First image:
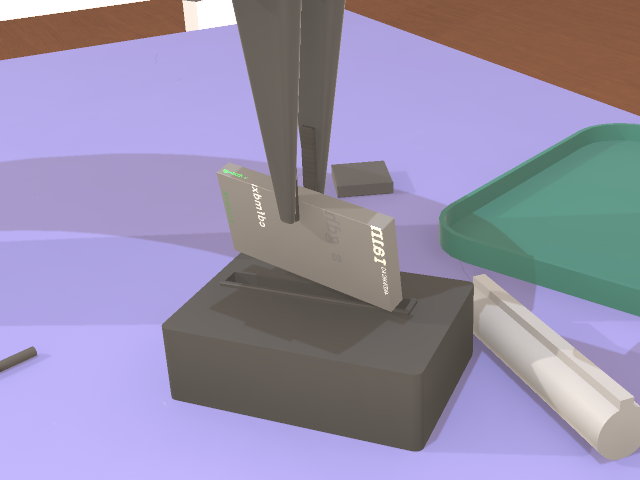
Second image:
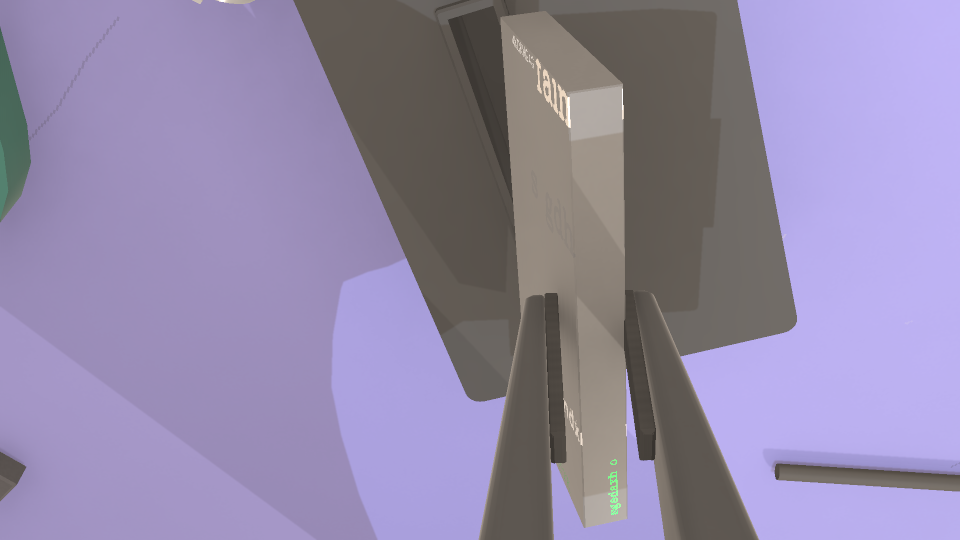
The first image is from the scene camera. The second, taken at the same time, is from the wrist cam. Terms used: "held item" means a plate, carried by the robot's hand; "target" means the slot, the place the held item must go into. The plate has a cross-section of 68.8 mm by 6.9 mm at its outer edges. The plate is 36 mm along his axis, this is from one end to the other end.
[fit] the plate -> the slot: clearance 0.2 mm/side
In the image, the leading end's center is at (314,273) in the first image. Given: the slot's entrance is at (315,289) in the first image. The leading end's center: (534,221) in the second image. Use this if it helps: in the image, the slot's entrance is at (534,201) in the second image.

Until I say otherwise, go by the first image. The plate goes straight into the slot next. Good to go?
Not yet. Tilt the plate's back end 5° right and 14° away from the camera, pivoting on its leading end. Twist it 14° counterclockwise, as seen from its back end. Then push it straight in.
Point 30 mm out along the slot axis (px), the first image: (311,212)
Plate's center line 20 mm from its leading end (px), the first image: (307,230)
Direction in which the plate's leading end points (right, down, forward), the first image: [0.12, 0.77, 0.63]
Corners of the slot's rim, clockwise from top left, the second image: (447,19), (493,5), (605,349), (568,358)
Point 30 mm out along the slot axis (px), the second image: (538,306)
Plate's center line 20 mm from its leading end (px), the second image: (569,278)
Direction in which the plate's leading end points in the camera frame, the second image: [-0.21, -0.47, 0.86]
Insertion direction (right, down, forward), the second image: [0.02, -0.57, 0.82]
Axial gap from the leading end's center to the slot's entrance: 6.3 mm
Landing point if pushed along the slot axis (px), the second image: (534,202)
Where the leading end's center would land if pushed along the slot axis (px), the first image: (315,289)

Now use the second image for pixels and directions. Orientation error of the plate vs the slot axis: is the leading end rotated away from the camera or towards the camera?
Away

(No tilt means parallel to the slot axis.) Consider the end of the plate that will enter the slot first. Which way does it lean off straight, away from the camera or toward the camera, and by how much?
Away from the camera, 5°
